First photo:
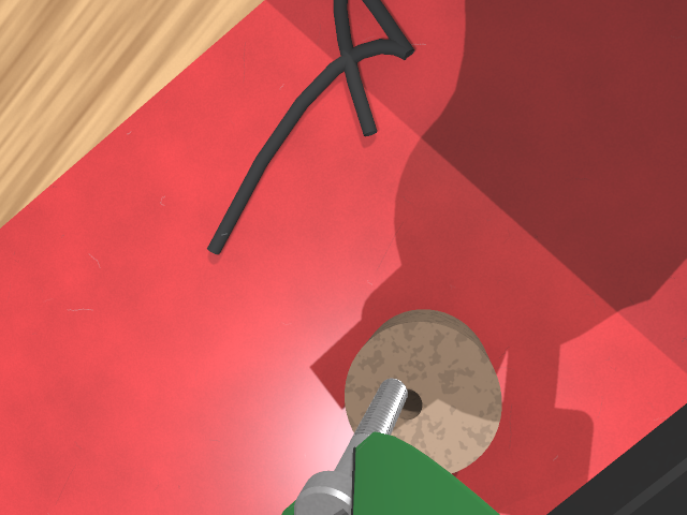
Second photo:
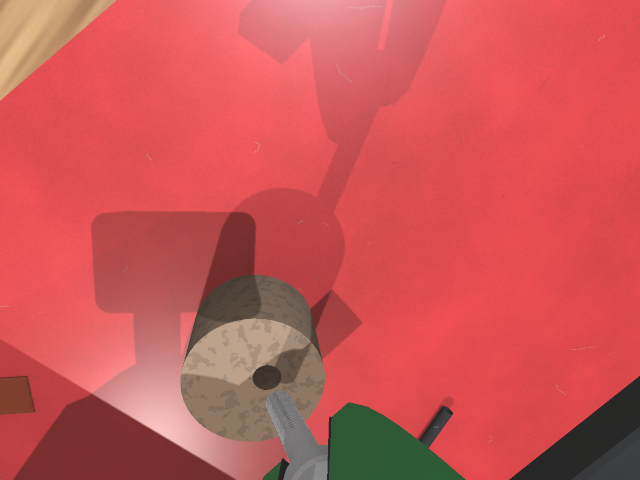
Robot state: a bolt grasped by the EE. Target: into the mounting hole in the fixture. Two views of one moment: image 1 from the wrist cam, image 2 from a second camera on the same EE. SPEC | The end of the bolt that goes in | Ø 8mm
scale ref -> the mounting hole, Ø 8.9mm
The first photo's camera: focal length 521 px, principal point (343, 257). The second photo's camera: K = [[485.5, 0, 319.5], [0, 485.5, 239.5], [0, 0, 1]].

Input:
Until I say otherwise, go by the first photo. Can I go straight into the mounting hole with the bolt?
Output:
No. Tilt the bolt's rear end 5.0 degrees to the right and 17.3 degrees nearer to the camera, pivoting on its tip. Shift the bolt 4 mm to the right and 4 mm further from the camera. Then guide it straight in.
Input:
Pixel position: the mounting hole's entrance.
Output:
(406, 404)
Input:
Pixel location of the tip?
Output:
(394, 390)
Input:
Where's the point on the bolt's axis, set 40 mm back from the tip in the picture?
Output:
(346, 486)
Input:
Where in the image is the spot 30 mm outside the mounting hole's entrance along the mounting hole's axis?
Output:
(398, 441)
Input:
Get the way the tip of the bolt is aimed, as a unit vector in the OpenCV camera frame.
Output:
[0.33, -0.27, 0.90]
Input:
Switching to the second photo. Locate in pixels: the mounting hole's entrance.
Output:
(267, 377)
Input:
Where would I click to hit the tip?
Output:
(278, 402)
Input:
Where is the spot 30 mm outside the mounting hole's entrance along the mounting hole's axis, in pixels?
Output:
(268, 446)
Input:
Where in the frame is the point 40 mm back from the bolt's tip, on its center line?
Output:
(311, 467)
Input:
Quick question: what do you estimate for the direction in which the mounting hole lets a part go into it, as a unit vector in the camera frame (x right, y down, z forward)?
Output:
[-0.12, -0.32, 0.94]
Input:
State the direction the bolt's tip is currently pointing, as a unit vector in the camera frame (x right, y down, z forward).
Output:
[-0.27, -0.04, 0.96]
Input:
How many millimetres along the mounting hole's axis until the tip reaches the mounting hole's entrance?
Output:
6 mm
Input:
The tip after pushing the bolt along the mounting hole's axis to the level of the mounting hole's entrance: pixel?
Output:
(277, 391)
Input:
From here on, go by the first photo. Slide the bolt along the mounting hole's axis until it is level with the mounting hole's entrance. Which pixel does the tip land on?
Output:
(395, 385)
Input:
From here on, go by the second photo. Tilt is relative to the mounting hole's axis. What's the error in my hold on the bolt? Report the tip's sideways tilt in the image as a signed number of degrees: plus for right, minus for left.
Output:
-9.2°
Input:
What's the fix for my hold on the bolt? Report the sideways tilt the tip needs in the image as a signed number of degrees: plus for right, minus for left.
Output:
9.2°
